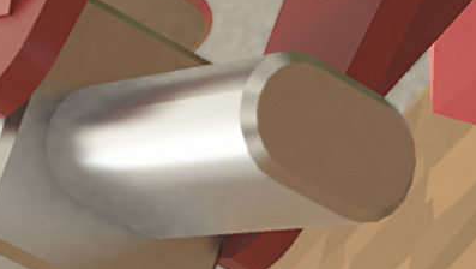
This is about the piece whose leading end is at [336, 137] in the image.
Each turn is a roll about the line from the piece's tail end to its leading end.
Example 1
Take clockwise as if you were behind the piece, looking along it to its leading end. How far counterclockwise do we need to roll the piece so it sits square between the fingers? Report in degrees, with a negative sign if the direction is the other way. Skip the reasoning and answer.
5

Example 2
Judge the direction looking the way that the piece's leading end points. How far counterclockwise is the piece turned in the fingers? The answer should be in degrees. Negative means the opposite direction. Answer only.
-5

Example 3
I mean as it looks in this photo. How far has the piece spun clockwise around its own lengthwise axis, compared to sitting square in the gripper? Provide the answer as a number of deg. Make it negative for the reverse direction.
-5

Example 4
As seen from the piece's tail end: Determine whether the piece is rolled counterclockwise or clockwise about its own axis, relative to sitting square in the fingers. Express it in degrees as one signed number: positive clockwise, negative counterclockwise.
5
